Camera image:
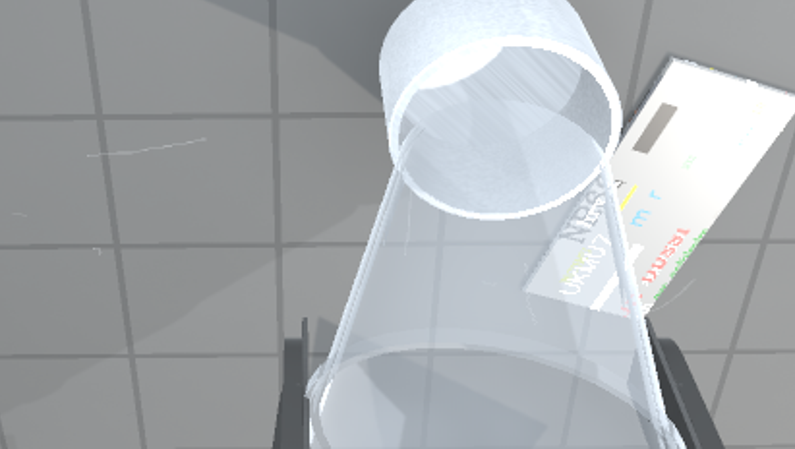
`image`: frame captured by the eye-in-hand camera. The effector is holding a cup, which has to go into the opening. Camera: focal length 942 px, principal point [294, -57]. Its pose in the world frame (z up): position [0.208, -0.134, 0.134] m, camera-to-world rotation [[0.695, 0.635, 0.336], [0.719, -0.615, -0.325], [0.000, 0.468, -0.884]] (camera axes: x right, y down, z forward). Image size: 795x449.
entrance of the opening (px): [504, 134]
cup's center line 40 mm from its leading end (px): [489, 388]
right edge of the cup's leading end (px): [611, 171]
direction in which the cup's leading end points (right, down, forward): [0.22, -0.54, 0.81]
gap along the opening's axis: 9.5 mm
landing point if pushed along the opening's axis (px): [492, 143]
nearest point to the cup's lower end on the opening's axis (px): [515, 169]
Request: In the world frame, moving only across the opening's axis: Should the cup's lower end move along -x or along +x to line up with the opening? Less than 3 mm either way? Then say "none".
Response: none
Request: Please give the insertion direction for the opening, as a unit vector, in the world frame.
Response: [0.00, 0.00, -1.00]
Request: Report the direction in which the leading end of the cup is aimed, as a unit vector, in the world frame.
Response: [0.08, 0.23, -0.97]
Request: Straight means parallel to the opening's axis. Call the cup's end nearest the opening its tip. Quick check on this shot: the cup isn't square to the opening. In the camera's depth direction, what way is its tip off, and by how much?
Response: Toward the camera, 1.6°
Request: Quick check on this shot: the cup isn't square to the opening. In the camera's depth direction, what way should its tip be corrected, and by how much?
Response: Away from the camera, 1.6°
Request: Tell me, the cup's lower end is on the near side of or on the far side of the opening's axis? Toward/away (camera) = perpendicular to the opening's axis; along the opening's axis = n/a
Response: far side
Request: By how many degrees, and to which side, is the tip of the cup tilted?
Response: 14.1° to the right
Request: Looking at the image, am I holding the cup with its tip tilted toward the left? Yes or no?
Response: No
